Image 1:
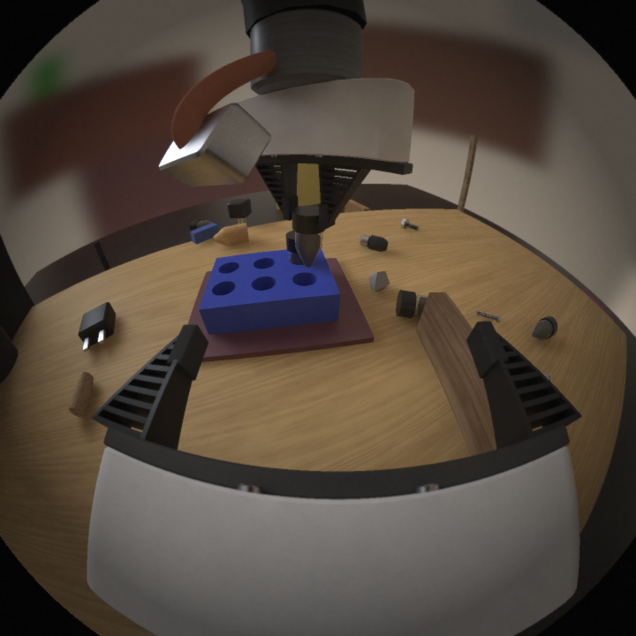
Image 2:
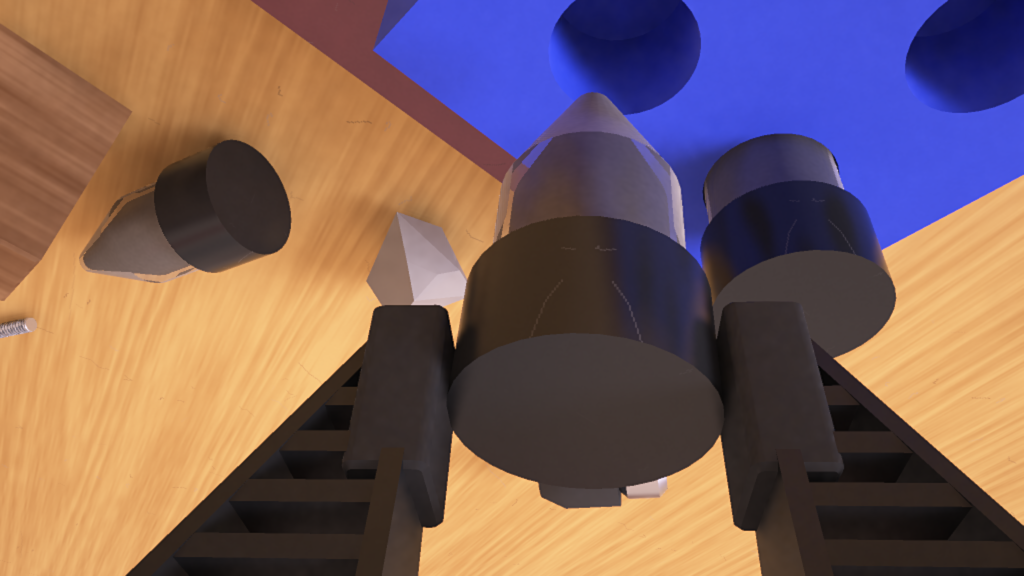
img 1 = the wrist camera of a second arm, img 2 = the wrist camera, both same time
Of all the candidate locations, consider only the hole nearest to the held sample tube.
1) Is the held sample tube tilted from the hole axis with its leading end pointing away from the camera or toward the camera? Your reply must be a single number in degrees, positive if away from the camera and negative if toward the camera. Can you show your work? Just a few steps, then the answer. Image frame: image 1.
Leading end at (308, 266)
30 mm back along its center line: (309, 231)
If it were straight, that would be at (308, 231)
The difference has a component of 0.4 px toward the camera
At about 0.5 px/mm, that's 0.4 / 0.5 = 0.8 mm
Its rear end leans asin(0.8 / 30) = 2° that way, so its leading end points away from the camera
=> 2

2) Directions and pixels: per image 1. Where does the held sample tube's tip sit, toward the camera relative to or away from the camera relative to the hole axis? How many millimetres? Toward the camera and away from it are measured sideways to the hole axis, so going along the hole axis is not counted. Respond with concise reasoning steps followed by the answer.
Image 1: leading end at (308, 266), hole at (304, 278)
Image 2: leading end at (592, 109), hole at (624, 52)
Let g be the gap along the axis, d the offset away from image 1's camera, and s the offset to the right in image 1
s ≈ 3.4 mm
In image 1 it looks 9.7 mm out along the axis: 0.84 g + 0.54 d - 0.01 s = 9.7
In image 2 it looks -4.5 mm across the axis (right is positive): 0.52 d - 0.86 s = -4.5
Solving: g = 13.5 mm, d = -3.0 mm
=> Toward, 3.0 mm

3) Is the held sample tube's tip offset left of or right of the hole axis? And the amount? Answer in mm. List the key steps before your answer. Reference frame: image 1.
Leading end at (308, 266), hole at (304, 278)
Gap along the axis ≈ 13.5 mm
Pushed straight in, it lands at (308, 280)
Its miss has a component of 4.1 px right
Scale that way ≈ 1.21 px/mm
Offset = 4.1 / 1.21 = 3.4 mm
=> Right, 3.4 mm

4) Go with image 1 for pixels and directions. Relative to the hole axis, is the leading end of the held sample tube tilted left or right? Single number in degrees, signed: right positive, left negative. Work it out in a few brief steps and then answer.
Leading end at (308, 266)
30 mm back along its center line: (309, 231)
If it were straight, that would be at (308, 231)
The difference has a component of 0.9 px right
At about 1.39 px/mm, that's 0.9 / 1.39 = 0.6 mm
Its rear end leans asin(0.6 / 30) = 1° that way, so its leading end points left
=> -1

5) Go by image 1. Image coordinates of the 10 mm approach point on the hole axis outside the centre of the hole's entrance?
(304, 268)

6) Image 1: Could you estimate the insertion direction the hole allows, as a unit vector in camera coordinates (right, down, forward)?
[-0.01, 0.74, 0.67]

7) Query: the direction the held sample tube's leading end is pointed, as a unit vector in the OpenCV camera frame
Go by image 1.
[-0.03, 0.72, 0.69]

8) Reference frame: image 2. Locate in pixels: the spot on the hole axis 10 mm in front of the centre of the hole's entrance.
(627, 94)

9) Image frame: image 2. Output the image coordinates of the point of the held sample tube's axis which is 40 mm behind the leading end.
(584, 361)

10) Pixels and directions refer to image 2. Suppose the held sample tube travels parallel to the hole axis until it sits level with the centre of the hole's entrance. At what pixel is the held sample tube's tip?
(591, 50)
